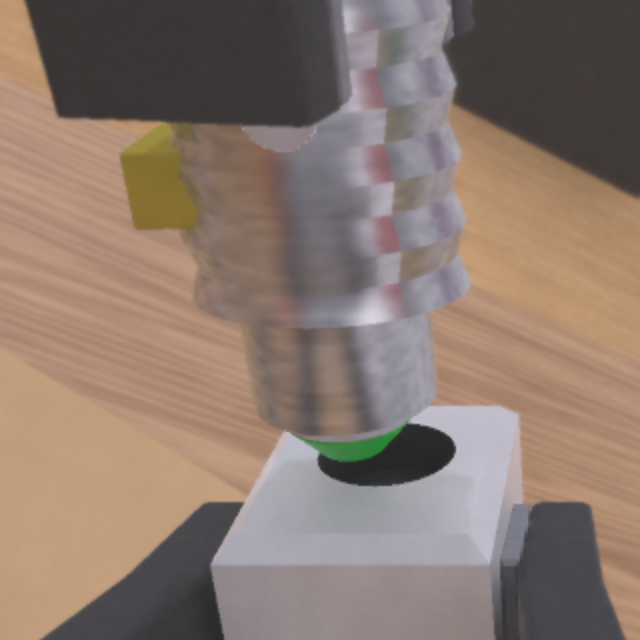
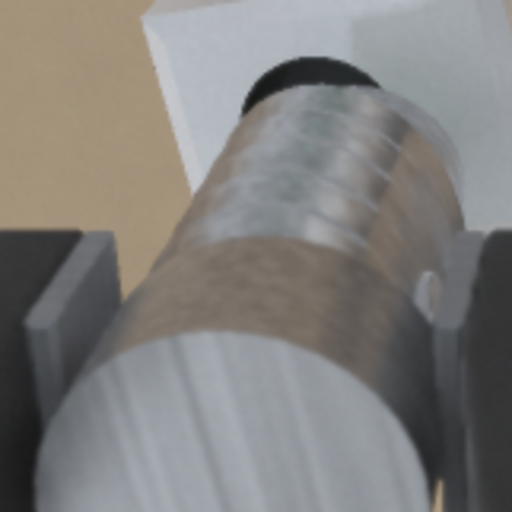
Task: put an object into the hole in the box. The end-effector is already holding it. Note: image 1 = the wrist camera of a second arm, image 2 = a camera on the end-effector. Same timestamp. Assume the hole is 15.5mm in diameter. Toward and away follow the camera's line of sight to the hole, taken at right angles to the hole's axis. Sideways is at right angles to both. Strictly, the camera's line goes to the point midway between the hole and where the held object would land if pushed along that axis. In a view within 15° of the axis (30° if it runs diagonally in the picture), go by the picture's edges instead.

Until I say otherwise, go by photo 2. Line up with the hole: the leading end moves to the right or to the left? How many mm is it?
left, 5 mm
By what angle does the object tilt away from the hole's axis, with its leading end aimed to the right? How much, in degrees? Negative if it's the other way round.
-1
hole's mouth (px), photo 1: (387, 453)
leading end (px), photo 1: (353, 446)
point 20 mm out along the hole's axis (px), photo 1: (369, 286)
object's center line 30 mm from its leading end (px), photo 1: (318, 173)
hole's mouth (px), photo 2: (320, 132)
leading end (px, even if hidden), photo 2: (370, 160)
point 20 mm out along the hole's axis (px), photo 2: (280, 210)
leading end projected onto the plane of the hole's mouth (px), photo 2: (375, 147)
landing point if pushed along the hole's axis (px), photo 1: (357, 473)
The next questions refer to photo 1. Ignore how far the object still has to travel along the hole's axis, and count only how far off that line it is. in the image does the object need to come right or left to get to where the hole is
right
